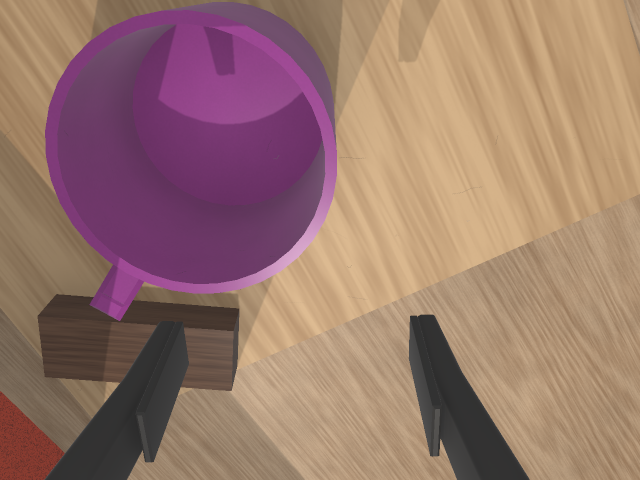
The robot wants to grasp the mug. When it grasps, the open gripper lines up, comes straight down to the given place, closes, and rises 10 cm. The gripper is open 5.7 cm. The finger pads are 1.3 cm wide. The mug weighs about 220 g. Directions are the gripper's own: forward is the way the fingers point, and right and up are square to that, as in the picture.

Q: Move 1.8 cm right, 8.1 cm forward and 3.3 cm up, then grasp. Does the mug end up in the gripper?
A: Yes.

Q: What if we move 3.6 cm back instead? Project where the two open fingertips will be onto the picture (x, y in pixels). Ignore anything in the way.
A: (147, 441) and (432, 435)

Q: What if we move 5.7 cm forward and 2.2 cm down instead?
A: (228, 306) and (387, 302)
